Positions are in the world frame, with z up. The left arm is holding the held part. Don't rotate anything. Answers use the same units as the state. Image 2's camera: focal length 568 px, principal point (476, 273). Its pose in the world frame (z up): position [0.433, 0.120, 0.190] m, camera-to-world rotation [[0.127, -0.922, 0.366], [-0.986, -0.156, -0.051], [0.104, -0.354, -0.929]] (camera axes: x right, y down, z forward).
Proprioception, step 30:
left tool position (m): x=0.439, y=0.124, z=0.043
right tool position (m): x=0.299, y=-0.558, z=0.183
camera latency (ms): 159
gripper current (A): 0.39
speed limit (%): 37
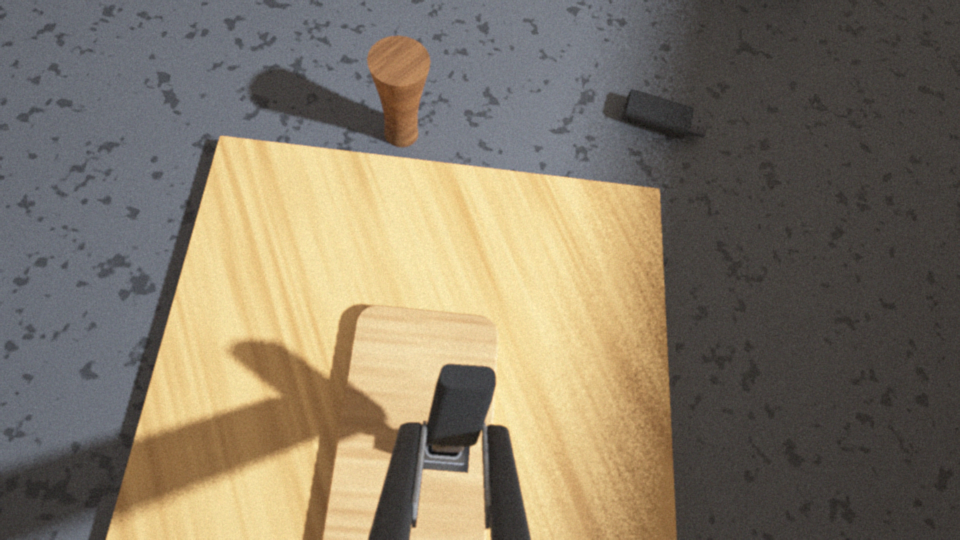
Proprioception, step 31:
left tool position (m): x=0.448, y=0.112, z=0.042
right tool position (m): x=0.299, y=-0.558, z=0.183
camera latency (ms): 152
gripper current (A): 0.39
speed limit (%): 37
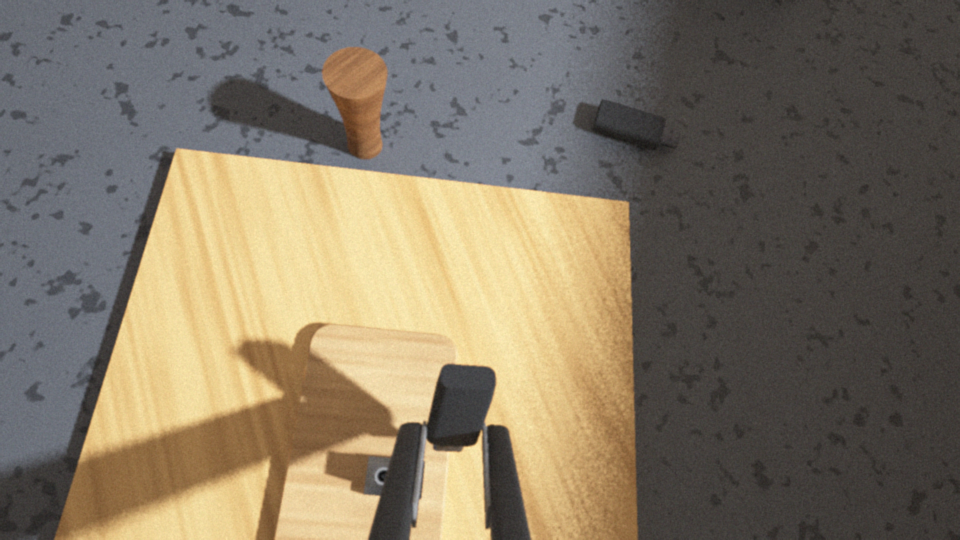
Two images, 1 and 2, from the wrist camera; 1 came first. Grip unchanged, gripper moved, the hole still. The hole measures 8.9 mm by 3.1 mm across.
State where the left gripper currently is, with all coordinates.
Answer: x=0.448, y=0.112, z=0.042
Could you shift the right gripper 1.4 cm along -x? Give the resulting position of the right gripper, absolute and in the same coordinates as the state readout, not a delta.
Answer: x=0.285, y=-0.558, z=0.183
